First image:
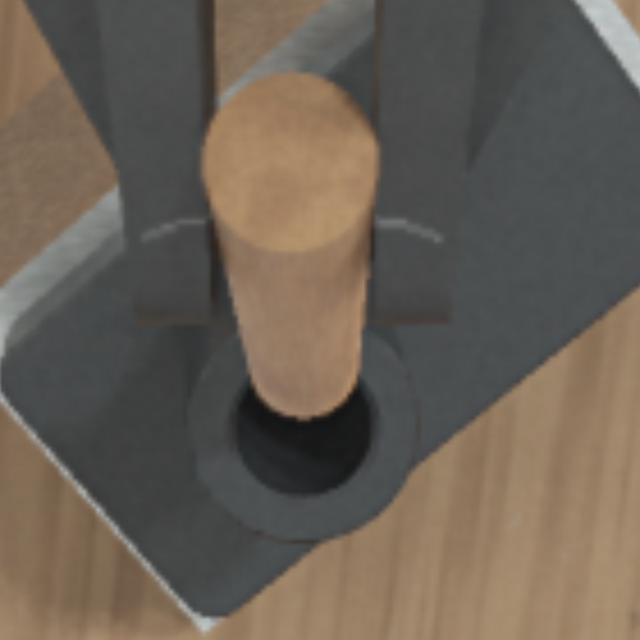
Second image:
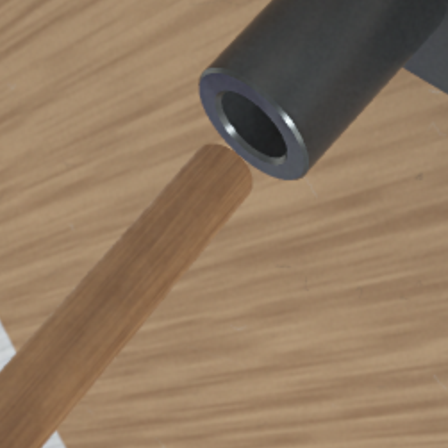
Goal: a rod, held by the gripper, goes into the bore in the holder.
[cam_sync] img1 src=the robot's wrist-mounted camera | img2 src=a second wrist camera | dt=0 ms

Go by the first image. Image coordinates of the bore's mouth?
(304, 431)
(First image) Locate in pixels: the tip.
(303, 361)
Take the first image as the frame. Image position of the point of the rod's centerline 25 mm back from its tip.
(300, 306)
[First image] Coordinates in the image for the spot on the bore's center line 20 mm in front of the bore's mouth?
(318, 512)
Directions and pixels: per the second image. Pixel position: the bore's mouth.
(250, 128)
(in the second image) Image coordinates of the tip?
(223, 173)
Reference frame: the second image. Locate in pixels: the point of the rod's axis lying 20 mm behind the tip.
(124, 288)
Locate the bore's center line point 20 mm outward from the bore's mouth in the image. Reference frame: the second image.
(138, 249)
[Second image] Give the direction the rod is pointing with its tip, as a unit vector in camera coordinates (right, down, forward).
[0.49, -0.71, 0.51]
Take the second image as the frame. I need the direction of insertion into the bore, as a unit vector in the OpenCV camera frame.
[0.64, -0.74, 0.19]
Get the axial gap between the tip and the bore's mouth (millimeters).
9 mm
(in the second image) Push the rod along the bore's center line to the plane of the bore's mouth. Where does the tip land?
(276, 115)
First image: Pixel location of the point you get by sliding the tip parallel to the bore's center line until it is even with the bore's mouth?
(297, 329)
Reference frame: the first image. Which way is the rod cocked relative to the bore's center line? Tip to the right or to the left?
Right
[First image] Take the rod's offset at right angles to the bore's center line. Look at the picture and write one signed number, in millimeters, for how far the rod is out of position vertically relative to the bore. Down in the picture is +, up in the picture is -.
-7 mm
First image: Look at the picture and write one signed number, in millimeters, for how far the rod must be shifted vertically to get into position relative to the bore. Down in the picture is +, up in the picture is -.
+7 mm
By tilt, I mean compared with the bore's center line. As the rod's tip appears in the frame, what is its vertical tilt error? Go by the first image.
Tip tilted down
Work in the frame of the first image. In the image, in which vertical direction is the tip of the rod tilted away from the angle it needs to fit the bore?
Down
